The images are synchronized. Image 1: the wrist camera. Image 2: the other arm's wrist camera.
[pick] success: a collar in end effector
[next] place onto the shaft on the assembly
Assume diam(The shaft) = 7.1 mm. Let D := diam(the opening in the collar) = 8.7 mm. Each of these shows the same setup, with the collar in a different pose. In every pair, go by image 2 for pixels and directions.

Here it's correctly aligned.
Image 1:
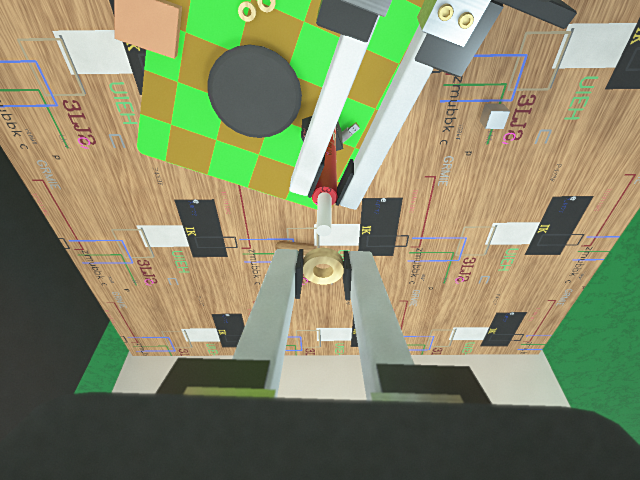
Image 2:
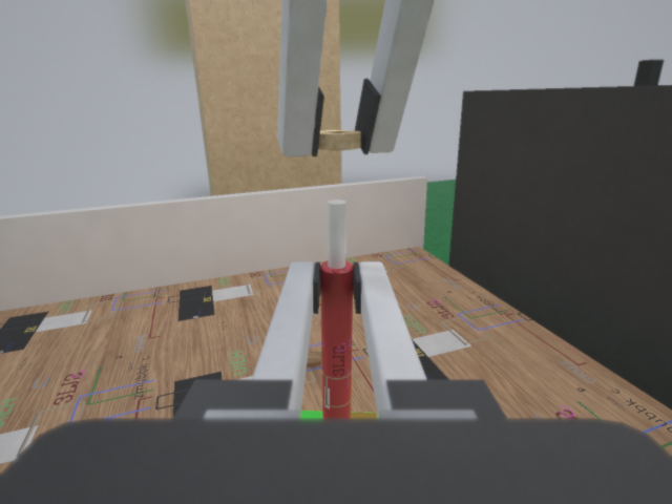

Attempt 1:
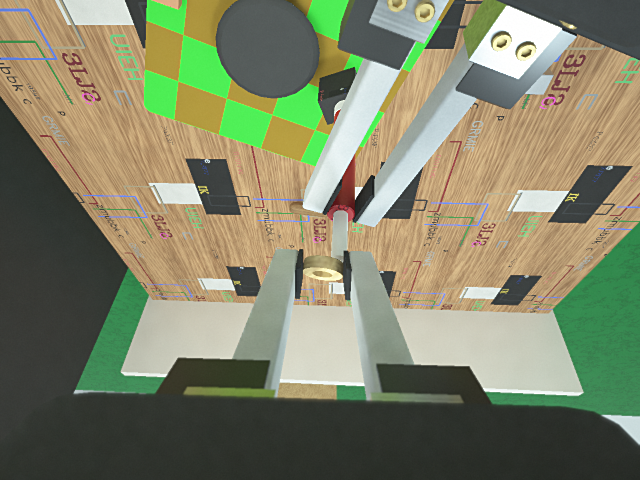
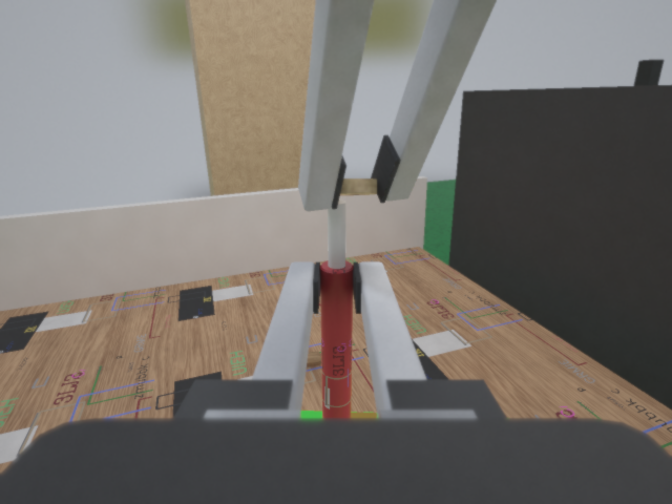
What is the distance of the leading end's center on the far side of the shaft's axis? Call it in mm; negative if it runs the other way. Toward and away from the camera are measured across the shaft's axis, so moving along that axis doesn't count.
0
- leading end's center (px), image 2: (354, 194)

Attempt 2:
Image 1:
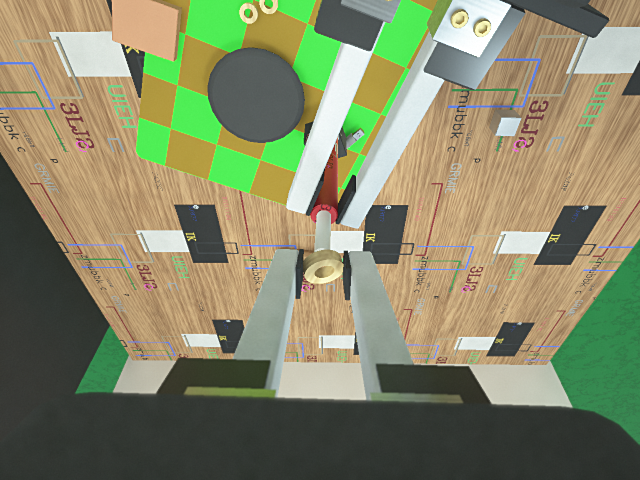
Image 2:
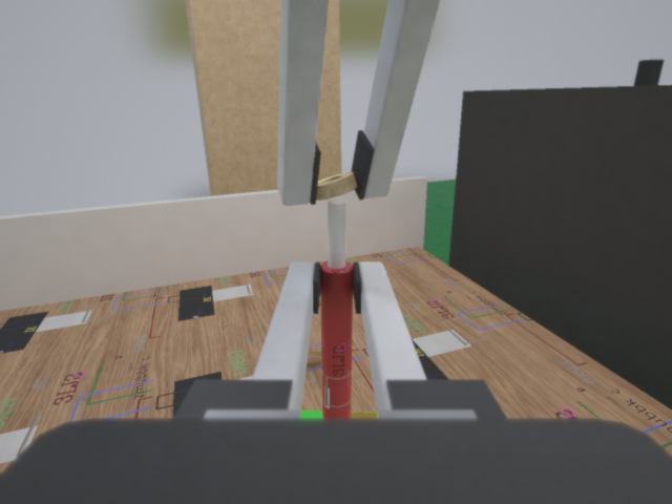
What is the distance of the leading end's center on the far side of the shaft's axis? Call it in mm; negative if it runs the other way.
2
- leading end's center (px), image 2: (335, 193)
